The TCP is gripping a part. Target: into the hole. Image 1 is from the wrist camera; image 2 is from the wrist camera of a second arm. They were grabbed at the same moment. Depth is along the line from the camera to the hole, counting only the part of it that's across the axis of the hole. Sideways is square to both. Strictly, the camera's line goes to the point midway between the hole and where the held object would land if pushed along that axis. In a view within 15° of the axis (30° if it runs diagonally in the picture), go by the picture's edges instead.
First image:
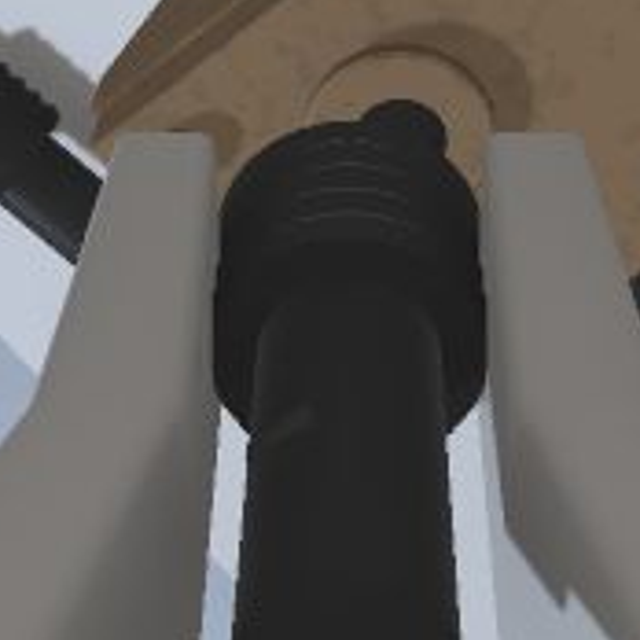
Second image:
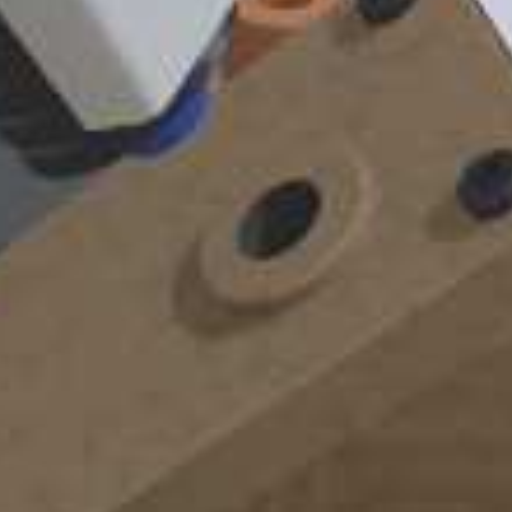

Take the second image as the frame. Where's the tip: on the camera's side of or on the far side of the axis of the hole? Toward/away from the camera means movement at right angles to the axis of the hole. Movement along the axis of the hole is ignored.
camera's side
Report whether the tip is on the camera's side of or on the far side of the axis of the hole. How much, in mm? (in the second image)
6.1 mm to the camera's side
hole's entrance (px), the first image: (399, 142)
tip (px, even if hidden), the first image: (350, 202)
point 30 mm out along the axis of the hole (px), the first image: (411, 354)
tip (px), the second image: (165, 117)
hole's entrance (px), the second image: (278, 219)
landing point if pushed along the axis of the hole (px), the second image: (299, 264)
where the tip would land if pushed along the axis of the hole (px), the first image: (350, 92)
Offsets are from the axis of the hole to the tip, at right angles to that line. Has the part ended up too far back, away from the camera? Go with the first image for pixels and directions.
No
